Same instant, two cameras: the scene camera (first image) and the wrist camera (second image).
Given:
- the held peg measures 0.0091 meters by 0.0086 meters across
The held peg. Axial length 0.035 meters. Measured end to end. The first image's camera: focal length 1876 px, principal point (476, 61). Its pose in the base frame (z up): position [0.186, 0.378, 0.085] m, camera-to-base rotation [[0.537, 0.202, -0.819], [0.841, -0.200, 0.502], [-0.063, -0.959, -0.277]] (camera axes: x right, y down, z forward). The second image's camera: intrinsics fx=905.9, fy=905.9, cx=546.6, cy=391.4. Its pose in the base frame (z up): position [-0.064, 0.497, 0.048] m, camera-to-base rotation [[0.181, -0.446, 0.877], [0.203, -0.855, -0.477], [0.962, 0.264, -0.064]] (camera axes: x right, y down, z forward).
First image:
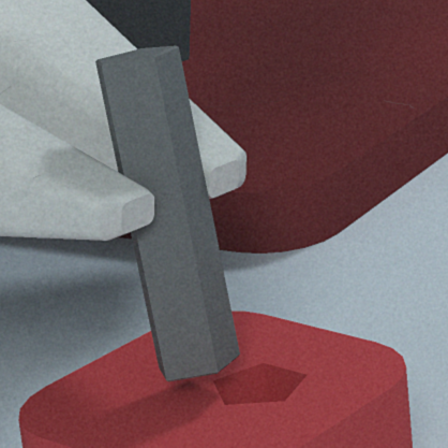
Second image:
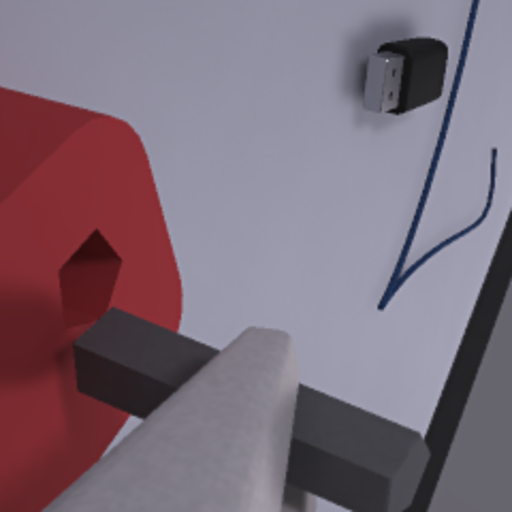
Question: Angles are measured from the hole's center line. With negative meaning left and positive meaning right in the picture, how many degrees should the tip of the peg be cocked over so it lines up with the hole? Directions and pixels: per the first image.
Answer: -5°

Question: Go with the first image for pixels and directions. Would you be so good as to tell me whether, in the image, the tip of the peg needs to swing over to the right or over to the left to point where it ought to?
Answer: It needs to swing 5° over to the left.
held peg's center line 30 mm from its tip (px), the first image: (143, 97)
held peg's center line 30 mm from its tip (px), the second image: (364, 460)
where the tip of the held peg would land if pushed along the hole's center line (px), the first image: (200, 391)
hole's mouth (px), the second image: (90, 281)
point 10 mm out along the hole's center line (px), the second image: (183, 307)
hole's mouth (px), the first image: (258, 384)

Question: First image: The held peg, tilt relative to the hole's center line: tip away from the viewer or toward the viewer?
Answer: toward

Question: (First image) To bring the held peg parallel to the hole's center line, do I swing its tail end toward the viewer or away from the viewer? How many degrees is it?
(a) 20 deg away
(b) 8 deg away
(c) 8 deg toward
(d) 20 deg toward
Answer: c
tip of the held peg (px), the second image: (103, 350)

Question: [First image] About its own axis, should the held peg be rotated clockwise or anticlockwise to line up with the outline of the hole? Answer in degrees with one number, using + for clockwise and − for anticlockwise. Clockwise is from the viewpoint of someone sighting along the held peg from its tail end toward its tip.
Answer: 0
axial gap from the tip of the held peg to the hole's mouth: 2.9 mm
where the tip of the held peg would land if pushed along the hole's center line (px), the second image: (76, 342)
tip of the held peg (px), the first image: (197, 367)
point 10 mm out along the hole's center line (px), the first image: (249, 299)
